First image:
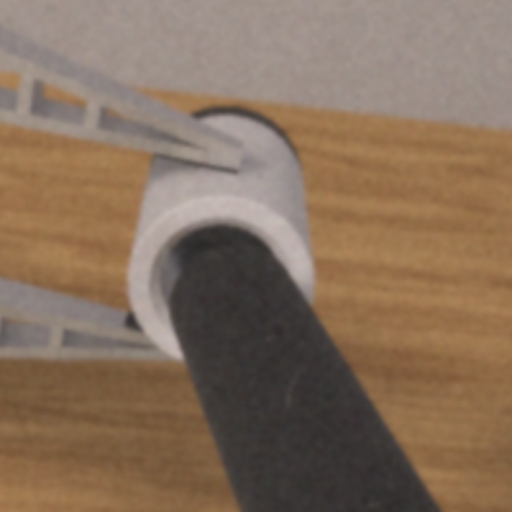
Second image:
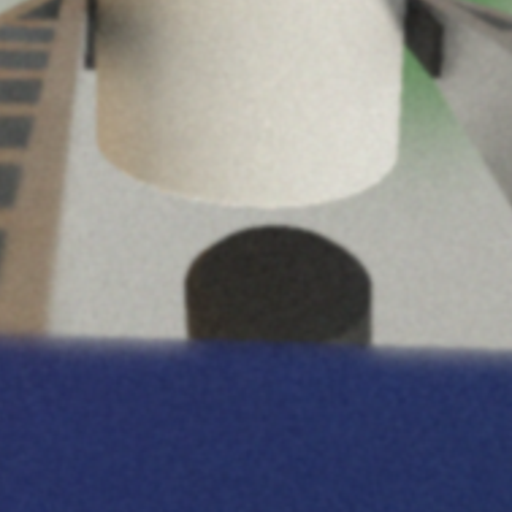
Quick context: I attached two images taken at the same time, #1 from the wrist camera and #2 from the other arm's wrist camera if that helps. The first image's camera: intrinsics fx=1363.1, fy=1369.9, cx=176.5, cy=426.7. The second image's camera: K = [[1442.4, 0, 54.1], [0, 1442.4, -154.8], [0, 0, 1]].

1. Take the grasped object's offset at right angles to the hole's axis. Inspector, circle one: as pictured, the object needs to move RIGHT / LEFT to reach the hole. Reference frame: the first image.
Left

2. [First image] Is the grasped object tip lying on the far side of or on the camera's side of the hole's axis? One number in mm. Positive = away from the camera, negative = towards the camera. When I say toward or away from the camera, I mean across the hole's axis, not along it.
-4.0

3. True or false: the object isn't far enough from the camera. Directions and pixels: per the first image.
True

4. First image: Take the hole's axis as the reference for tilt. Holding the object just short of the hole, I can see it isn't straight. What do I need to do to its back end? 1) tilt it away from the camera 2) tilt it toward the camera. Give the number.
1
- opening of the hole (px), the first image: (221, 286)
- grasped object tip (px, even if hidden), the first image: (231, 301)
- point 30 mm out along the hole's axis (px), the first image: (217, 359)
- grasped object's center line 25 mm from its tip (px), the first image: (260, 360)
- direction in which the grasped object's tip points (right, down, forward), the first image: [-0.14, -0.43, 0.89]
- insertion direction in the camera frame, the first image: [0.04, -0.48, 0.88]
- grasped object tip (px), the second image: (276, 271)
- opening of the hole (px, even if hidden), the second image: (244, 142)
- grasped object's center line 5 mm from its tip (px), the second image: (277, 306)
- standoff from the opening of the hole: 16.0 mm
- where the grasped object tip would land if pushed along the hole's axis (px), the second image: (281, 139)
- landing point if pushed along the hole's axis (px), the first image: (231, 265)

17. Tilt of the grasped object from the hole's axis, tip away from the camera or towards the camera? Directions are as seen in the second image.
towards
